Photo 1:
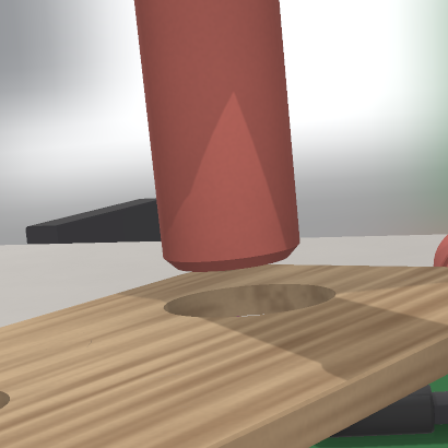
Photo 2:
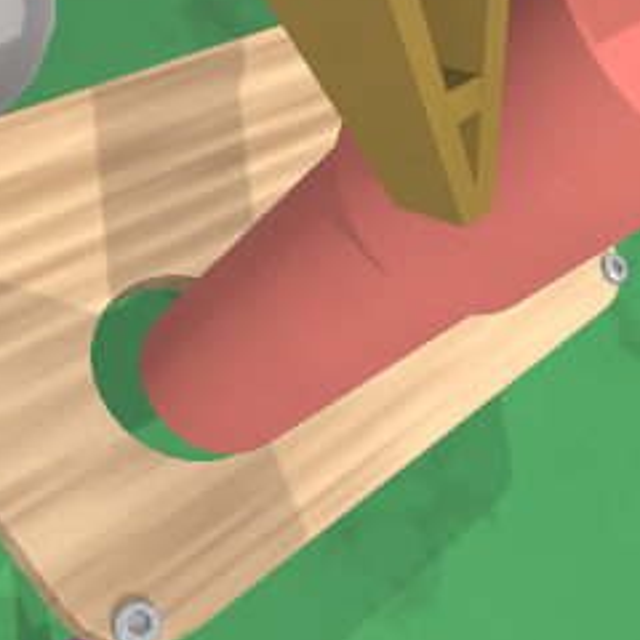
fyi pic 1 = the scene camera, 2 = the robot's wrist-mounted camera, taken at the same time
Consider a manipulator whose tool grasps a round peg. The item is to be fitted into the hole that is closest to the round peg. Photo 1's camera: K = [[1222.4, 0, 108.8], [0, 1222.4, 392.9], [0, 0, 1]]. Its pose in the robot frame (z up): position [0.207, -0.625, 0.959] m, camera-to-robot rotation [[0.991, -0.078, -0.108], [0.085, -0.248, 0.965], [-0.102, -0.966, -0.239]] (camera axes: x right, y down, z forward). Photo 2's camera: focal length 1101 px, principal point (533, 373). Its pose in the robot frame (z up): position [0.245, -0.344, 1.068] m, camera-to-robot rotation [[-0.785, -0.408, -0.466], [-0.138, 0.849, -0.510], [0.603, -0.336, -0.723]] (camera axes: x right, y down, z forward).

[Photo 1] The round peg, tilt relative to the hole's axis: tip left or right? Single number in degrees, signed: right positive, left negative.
1.2

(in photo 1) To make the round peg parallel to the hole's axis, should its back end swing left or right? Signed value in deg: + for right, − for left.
1.2

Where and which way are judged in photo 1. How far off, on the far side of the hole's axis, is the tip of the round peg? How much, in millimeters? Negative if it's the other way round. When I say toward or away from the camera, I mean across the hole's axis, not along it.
3.5

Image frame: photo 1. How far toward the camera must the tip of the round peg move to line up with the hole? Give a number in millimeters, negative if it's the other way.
3.5

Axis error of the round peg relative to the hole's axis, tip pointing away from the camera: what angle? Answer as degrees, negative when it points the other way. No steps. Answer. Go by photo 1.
0.2
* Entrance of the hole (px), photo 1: (248, 299)
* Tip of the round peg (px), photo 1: (232, 261)
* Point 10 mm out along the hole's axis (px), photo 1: (244, 240)
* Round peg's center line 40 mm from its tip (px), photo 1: (208, 18)
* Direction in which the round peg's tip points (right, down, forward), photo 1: [0.12, 0.96, 0.24]
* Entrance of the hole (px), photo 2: (192, 366)
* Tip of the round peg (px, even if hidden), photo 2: (217, 378)
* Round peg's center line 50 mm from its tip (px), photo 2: (407, 228)
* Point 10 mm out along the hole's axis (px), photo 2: (220, 341)
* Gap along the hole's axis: 6.3 mm
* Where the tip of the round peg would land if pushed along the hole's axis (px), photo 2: (200, 393)
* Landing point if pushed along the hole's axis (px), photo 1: (235, 297)
